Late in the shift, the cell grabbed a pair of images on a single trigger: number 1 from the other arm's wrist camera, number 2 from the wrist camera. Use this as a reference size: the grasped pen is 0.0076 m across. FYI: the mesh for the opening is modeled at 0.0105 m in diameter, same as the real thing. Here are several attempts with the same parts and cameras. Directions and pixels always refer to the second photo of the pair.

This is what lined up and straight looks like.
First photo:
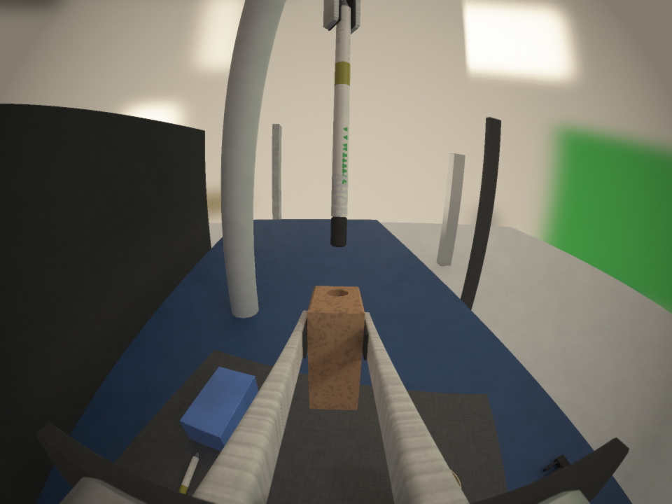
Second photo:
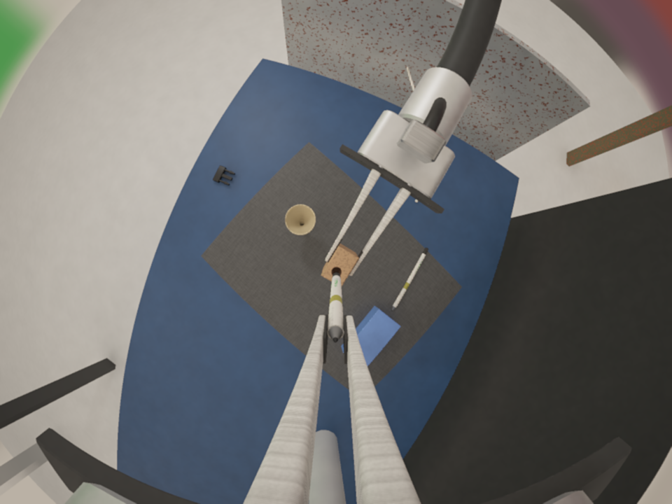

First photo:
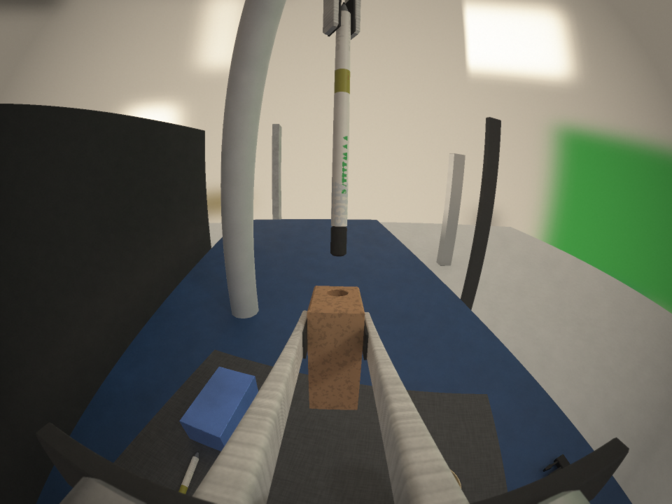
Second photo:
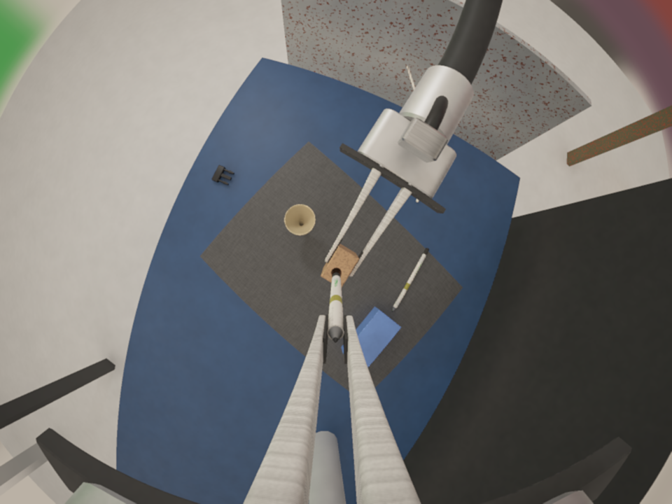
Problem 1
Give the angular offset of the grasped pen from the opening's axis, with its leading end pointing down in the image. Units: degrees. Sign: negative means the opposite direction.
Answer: 0

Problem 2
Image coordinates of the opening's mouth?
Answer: (336,272)

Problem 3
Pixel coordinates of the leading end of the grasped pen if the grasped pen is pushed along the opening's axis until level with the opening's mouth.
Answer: (336,272)

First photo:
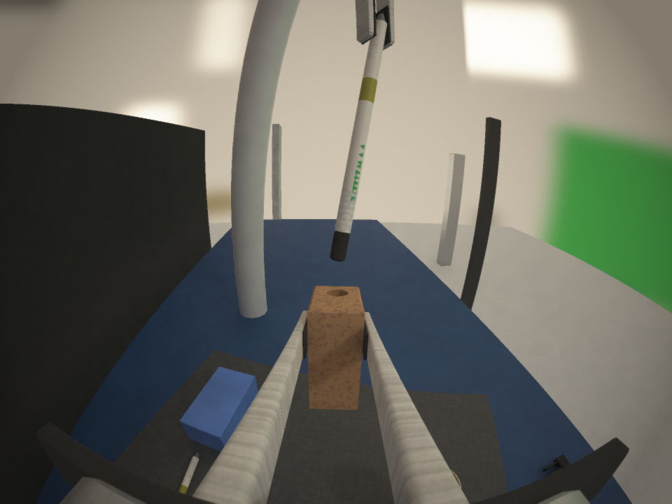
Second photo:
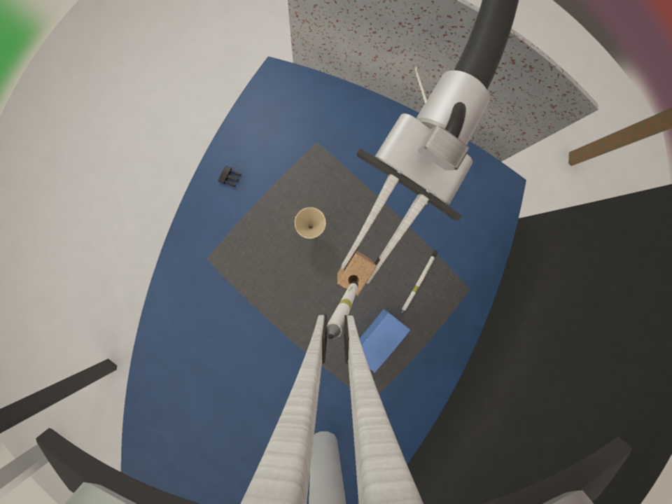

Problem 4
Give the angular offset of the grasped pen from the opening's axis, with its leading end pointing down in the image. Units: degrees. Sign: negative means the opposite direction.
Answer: +4

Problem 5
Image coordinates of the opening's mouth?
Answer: (353,280)

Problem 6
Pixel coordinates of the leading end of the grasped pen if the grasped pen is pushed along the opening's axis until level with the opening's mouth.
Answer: (353,281)

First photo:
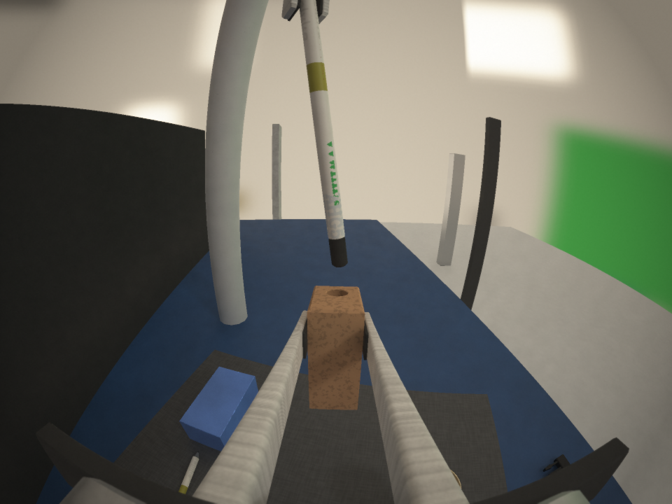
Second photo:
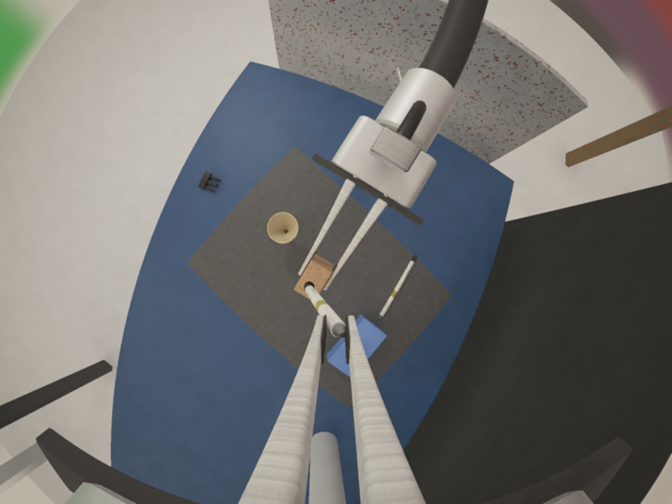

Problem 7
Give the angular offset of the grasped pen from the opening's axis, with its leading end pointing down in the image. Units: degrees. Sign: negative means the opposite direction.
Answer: +5

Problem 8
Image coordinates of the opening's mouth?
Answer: (309,286)

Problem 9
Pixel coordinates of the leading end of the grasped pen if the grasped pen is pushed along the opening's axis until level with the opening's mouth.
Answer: (309,284)

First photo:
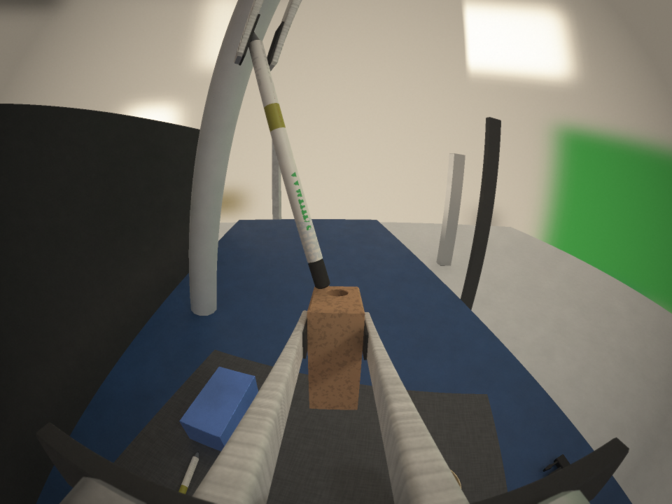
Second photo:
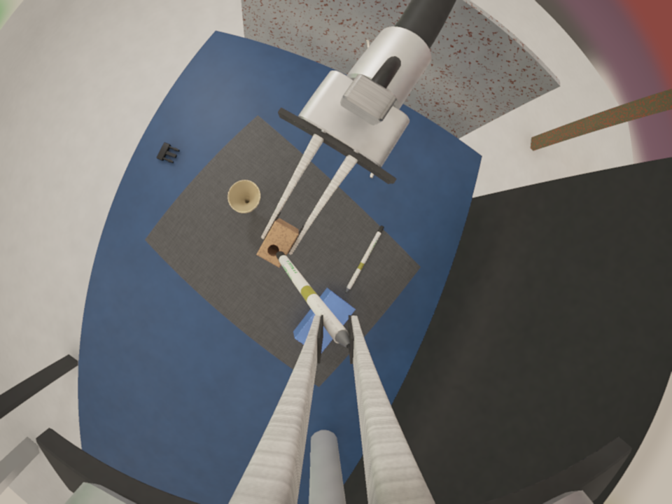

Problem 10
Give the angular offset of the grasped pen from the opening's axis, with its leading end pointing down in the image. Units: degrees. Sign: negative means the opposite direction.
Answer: -7

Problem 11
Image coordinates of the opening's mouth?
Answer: (273,250)

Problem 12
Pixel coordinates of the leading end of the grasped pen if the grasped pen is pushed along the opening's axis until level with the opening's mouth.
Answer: (280,254)

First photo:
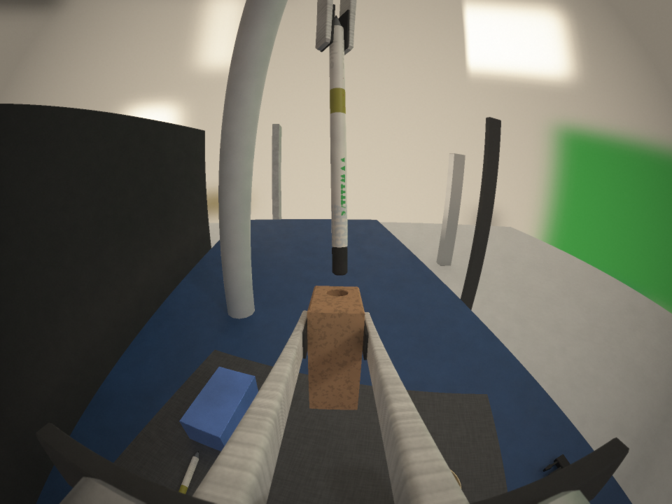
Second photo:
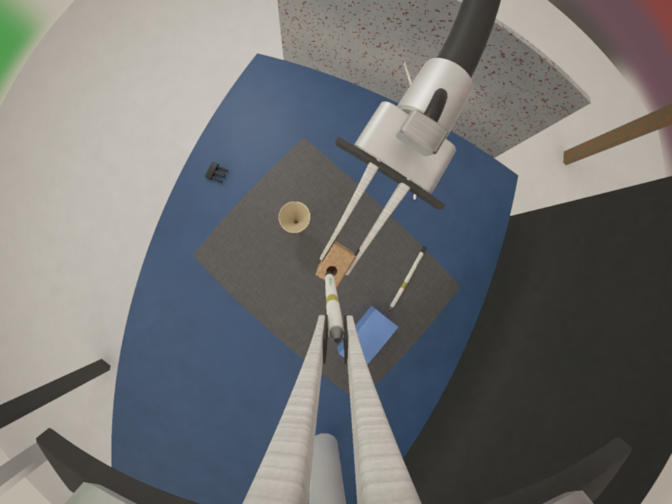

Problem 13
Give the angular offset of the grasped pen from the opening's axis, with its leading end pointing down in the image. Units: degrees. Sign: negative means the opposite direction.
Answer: 0

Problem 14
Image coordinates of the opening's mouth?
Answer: (331,271)

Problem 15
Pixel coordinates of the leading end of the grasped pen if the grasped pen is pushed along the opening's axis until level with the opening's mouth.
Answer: (329,273)
